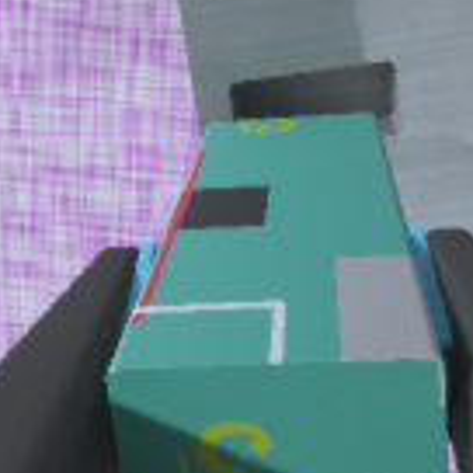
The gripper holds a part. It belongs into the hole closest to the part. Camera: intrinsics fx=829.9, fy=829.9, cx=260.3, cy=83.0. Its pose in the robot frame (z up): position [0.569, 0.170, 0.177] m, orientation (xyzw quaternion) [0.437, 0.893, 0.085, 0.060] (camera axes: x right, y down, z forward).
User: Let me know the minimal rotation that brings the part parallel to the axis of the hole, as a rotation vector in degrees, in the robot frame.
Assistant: [0, -3, 0]
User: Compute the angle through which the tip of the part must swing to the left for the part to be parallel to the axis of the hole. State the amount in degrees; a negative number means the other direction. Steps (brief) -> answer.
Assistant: Tip at [294, 152]
50 mm back along its center line: [286, 291]
If it were straight, that would be at [296, 275]
The difference has a component of 10.7 px to the left
At about 8.53 px/mm, that's 10.7 / 8.53 = 1.3 mm
Its tail end leans asin(1.3 / 50) = 1° that way, so its tip points to the right
=> +1
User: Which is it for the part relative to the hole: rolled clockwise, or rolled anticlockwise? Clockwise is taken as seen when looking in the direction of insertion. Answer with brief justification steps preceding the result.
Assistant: Across its tip, its midline runs from [210, 157] to [379, 147]
Matched to the hole, that would run from [211, 163] to [378, 142]
So it's rolled about 4° clockwise
=> Clockwise
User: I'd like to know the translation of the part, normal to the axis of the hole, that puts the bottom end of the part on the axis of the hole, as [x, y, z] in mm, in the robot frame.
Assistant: [-7.3, -0.6, 0.0]
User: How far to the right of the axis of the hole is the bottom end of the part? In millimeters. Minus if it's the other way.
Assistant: -4.0
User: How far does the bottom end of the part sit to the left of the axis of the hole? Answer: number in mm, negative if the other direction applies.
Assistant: +4.0
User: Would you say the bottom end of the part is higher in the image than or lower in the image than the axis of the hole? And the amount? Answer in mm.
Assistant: 6.1 mm lower
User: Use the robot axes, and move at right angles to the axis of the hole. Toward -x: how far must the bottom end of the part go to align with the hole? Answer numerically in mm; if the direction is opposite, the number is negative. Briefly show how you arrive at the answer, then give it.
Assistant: Move to the right ≈ 4.0 mm, along [-0.61, 0.79, 0.00]
Move toward the bottom of the picture ≈ -6.1 mm, along [0.79, 0.61, 0.00]
x: 4.0 × -0.61 + -6.1 × 0.79 = -7.3 mm
=> +7.3
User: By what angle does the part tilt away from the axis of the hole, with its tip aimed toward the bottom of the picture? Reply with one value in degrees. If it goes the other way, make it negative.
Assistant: -2
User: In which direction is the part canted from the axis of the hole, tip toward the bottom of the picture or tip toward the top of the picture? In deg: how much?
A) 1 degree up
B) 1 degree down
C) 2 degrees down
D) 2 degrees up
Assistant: D
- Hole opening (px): [315, 108]
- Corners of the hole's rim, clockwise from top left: [227, 83], [394, 60], [403, 134], [239, 155]
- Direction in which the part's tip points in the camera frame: [0.06, -0.25, 0.97]
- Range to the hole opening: 15.3 cm
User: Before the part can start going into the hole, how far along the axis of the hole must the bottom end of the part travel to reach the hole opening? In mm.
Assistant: Unclear from nearly end-on: about 0 to 13 mm. A look from the side would help.
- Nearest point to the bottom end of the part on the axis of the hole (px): [317, 119]
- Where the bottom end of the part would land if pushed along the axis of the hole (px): [293, 140]
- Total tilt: 3 degrees
